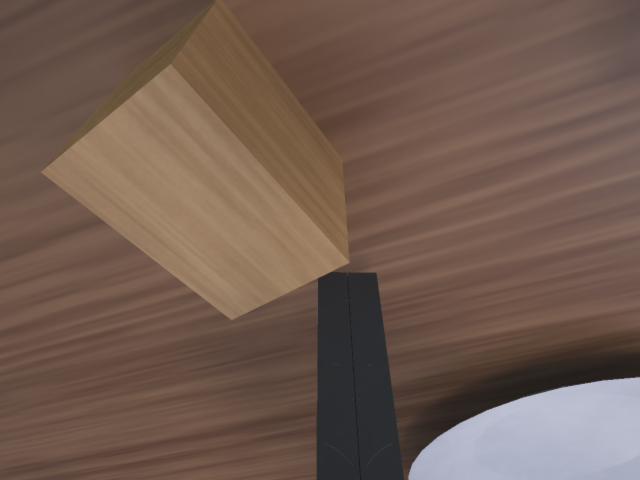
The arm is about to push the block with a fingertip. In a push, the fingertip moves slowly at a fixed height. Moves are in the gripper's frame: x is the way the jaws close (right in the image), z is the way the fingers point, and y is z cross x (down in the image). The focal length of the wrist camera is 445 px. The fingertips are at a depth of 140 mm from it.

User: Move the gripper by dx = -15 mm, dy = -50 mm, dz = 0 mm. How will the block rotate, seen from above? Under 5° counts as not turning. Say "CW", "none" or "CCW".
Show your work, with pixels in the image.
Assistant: The push goes from (346, 282) to (295, 138).
In the image, it goes mostly up.
The center of mass is at (225, 163). Projected to the push's height, it's at (229, 150).
The push's line passes right of the center of mass.
Pushing up, right of the center of mass, turns it counterclockwise.
Answer: CCW

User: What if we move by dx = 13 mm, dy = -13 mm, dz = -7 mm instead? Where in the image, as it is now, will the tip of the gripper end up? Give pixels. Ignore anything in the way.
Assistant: (393, 271)

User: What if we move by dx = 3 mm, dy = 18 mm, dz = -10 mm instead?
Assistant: (353, 343)

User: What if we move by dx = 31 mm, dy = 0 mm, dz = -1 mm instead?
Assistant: (446, 286)

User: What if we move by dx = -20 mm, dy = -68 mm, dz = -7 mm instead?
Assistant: (269, 76)

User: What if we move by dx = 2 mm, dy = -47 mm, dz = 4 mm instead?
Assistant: (364, 141)

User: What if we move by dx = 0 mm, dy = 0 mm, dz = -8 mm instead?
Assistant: (347, 302)

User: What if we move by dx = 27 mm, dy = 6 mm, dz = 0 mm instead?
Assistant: (427, 297)
